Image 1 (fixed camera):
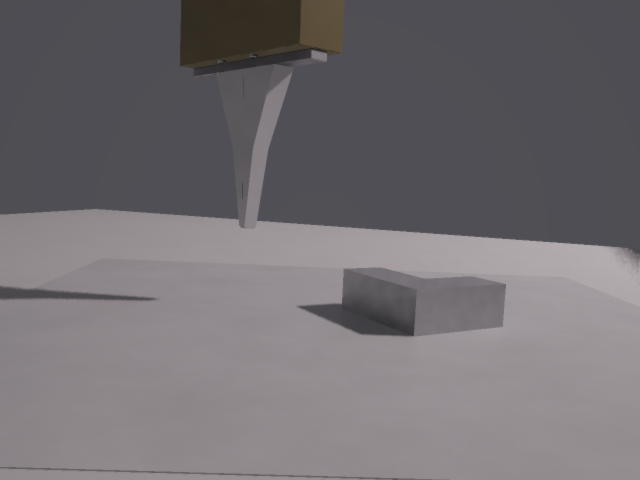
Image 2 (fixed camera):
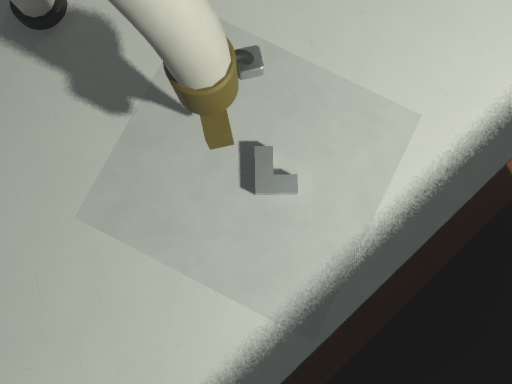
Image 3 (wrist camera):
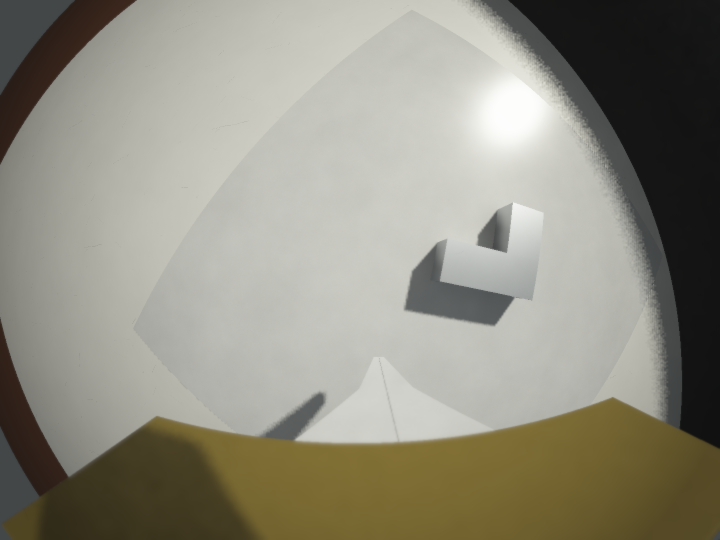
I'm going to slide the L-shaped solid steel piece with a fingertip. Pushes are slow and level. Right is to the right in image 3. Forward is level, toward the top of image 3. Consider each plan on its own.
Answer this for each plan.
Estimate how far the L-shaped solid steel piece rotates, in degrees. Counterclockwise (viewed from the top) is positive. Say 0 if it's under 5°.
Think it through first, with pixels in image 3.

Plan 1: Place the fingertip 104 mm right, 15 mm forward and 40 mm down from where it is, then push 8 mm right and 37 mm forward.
Center of mass: (497, 258)
Path: (508, 321) to (517, 273)
Looking along the push, its line passes 22 mm right of the center of mass.
Pushing on the right turns it counterclockwise.
Answer: 23

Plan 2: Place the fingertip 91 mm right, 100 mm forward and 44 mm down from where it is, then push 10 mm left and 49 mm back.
Center of mass: (497, 258)
Path: (490, 211) to (481, 274)
Looking along the push, its line passes 8 mm right of the center of mass.
Pushing on the right turns it counterclockwise.
Answer: 15

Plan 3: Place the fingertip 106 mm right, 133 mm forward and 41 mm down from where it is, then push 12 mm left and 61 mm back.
Center of mass: (497, 258)
Path: (504, 172) to (497, 246)
The line of the push goes through the center of mass.
That leaves almost no lever to turn it.
Answer: 0
